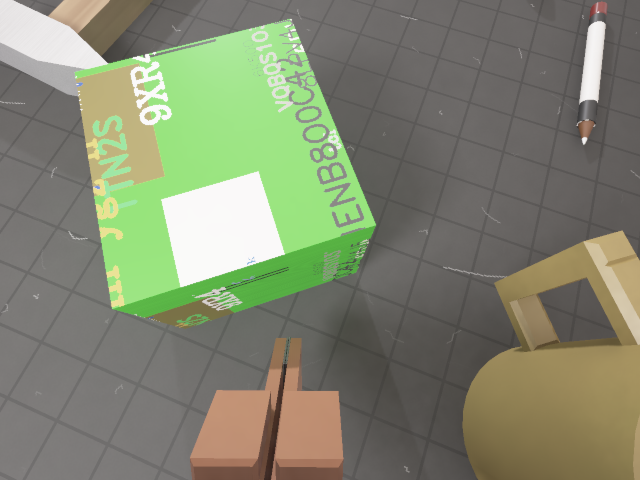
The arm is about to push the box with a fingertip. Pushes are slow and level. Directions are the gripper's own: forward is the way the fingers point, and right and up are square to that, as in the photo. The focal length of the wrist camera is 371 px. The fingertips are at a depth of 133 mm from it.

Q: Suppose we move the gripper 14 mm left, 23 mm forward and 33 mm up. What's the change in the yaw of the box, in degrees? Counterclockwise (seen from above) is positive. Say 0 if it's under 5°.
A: 0
